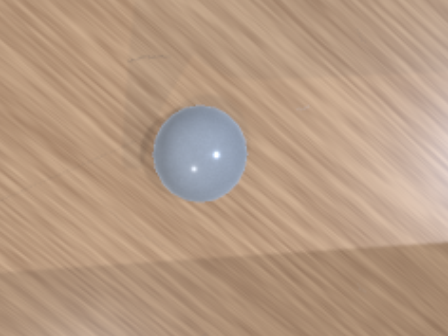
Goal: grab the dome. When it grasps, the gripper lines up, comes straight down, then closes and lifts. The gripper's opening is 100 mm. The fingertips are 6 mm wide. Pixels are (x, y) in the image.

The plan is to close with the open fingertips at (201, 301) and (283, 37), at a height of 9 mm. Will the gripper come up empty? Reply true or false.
true
